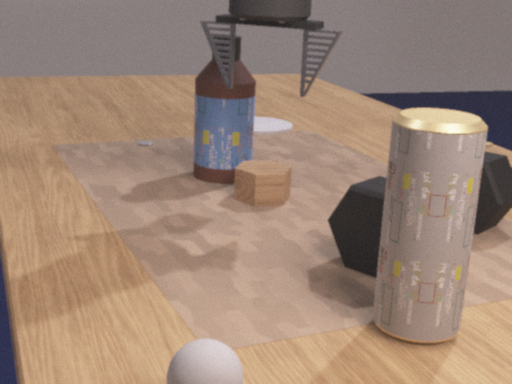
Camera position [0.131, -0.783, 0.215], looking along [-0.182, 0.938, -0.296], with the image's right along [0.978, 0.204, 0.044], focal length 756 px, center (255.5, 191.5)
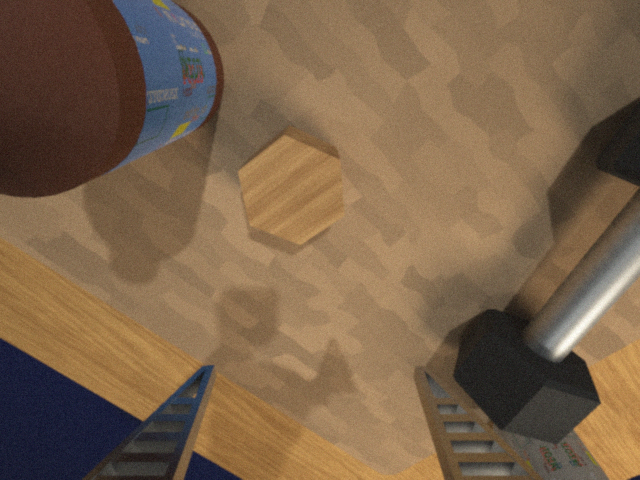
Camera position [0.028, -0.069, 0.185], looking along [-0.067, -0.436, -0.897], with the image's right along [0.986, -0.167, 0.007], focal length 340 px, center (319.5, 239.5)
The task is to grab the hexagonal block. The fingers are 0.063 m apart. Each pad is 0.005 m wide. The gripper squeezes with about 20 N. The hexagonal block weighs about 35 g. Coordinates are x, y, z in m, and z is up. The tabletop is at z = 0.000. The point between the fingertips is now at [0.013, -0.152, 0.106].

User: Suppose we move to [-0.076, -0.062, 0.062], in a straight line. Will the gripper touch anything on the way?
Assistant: Yes.

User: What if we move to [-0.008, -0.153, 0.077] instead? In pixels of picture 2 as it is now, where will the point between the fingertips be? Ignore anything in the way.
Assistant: [263, 321]

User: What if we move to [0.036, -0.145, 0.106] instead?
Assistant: [385, 344]

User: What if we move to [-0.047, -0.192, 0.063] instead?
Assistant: [209, 377]
